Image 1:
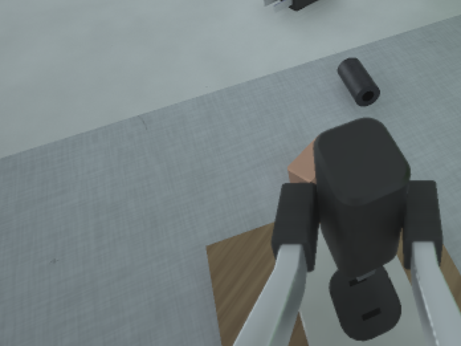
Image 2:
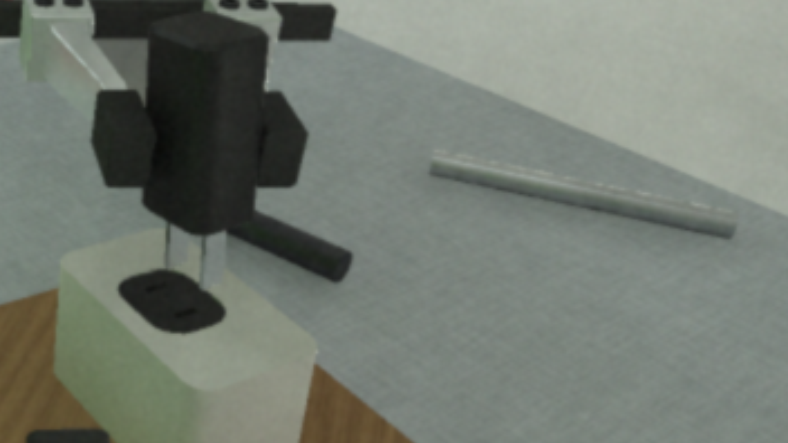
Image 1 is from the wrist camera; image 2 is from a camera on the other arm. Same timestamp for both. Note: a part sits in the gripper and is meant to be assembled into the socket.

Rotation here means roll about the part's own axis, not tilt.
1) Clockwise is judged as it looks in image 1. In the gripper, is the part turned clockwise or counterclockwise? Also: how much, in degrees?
Counterclockwise, 26°
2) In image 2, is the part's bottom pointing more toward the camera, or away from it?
Away
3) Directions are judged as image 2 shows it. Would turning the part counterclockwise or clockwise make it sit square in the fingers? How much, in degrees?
Clockwise, 26°
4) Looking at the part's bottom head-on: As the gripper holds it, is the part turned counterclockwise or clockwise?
Clockwise
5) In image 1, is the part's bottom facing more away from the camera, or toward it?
Away
